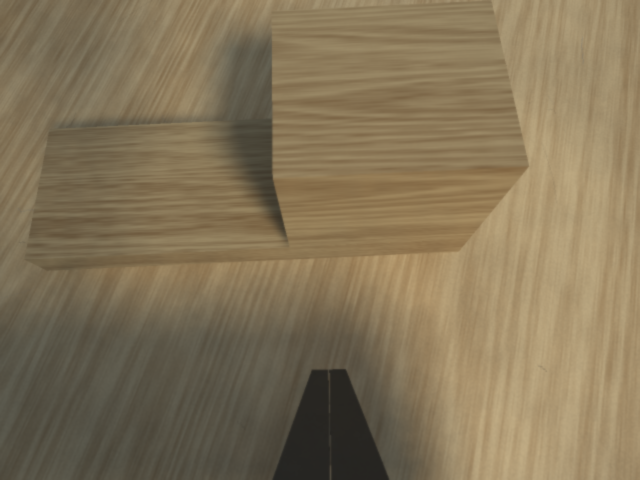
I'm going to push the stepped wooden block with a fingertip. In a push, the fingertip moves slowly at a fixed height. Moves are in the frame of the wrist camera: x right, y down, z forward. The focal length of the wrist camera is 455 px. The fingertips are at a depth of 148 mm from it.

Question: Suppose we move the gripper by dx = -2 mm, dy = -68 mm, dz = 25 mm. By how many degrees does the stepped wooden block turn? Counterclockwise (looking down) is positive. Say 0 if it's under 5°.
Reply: 0

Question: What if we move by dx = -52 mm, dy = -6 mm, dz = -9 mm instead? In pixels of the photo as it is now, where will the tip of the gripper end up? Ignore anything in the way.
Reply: (160, 367)

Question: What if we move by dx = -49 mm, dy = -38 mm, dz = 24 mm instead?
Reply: (197, 258)

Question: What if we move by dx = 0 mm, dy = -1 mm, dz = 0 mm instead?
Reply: (329, 376)
